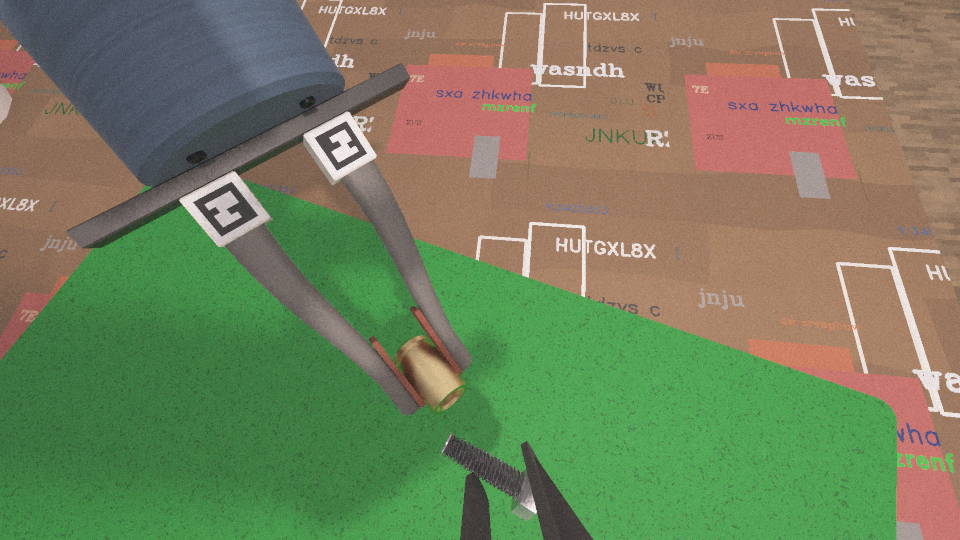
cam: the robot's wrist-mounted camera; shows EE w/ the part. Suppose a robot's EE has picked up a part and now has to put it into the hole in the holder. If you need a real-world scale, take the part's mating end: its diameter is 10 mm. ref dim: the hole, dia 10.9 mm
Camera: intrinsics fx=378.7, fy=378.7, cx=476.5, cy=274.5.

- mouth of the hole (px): (451, 400)
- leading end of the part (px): (445, 442)
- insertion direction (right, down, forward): [-0.65, -0.62, 0.44]
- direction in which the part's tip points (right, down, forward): [-0.88, -0.46, 0.11]
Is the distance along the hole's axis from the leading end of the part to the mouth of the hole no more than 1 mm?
no
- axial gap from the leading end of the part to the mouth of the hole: 9.9 mm
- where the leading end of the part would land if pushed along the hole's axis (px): (430, 422)
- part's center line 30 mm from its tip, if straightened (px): (498, 513)
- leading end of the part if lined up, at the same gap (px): (467, 419)
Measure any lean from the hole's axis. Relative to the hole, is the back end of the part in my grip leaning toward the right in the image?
Yes
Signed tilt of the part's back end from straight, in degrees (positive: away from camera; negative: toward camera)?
+14°
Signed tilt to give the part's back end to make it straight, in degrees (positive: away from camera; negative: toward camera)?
-14°
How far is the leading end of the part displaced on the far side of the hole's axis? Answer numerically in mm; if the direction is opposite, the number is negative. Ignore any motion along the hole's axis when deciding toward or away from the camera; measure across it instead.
4.5
